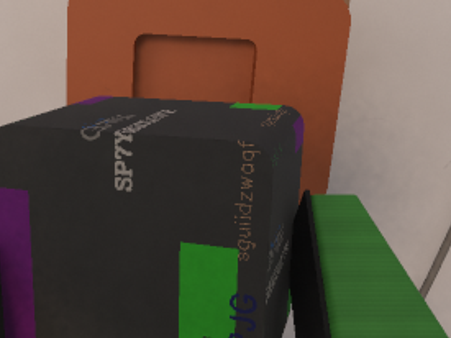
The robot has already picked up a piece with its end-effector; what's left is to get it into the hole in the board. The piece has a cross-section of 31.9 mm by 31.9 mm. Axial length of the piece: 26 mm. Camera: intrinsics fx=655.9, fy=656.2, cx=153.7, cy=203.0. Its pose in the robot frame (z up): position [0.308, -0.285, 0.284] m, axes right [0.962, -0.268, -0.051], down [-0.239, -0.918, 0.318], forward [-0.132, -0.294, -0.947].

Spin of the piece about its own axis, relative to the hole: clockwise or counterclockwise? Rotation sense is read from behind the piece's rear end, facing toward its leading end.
counterclockwise
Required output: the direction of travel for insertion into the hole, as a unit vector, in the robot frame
[0.00, 0.00, -1.00]
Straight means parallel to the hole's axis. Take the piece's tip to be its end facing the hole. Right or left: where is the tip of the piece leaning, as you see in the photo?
right
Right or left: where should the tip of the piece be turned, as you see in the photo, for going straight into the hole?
left
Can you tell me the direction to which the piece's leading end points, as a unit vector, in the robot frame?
[0.26, -0.10, -0.96]
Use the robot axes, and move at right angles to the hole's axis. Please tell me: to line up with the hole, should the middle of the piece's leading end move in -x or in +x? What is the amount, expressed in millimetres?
1 mm +x
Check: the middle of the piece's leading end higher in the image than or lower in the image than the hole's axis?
lower
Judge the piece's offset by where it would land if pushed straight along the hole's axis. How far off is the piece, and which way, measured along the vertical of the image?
2 mm toward the bottom
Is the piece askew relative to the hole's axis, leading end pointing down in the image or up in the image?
down
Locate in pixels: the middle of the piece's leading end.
(187, 209)
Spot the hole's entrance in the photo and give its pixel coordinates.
(191, 98)
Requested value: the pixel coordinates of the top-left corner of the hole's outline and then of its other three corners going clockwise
(134, 33), (258, 39), (246, 160), (129, 153)
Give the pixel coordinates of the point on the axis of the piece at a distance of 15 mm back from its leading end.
(154, 242)
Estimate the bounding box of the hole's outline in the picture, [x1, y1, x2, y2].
[129, 33, 258, 160]
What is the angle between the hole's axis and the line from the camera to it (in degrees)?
9
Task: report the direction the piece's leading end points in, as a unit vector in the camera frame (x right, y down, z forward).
[0.32, -0.27, 0.91]
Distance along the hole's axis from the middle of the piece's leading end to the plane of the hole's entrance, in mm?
Unclear from nearly end-on: probably 75 to 94 mm. A side view would settle it.
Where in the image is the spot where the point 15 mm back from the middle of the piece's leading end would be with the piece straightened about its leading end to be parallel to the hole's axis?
(187, 248)
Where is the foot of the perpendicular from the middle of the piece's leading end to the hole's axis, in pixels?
(194, 196)
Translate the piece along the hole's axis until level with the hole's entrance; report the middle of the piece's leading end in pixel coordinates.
(188, 105)
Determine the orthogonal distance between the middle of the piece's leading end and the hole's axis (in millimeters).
2
